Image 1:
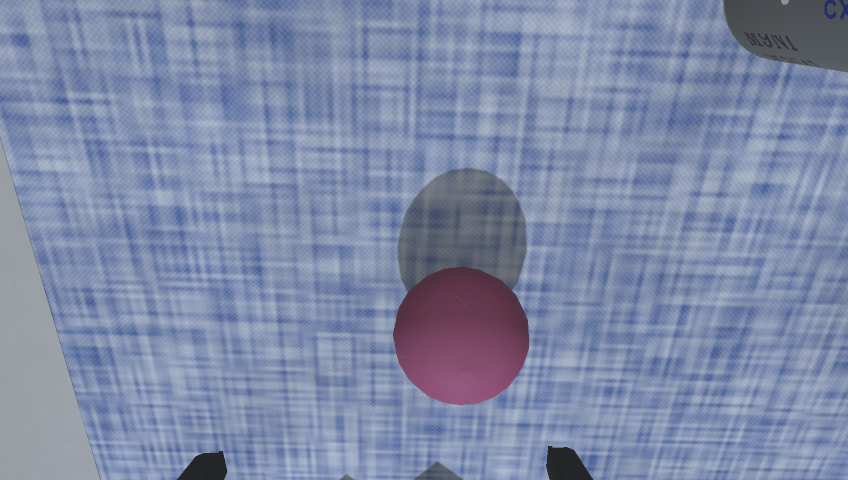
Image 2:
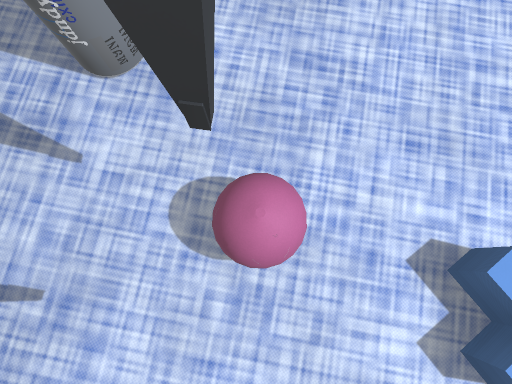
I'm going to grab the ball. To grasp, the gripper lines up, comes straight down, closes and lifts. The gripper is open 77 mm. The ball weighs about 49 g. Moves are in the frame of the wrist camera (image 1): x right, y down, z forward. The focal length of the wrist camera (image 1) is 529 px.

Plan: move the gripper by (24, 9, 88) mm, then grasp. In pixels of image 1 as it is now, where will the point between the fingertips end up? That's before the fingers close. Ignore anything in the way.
(460, 391)

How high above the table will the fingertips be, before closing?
34 mm

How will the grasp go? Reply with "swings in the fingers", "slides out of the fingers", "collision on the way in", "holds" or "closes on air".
slides out of the fingers

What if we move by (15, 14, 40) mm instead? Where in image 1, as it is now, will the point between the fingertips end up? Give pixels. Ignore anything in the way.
(441, 451)

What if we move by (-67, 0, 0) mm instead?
(107, 458)

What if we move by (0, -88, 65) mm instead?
(398, 142)

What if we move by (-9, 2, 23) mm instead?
(361, 432)
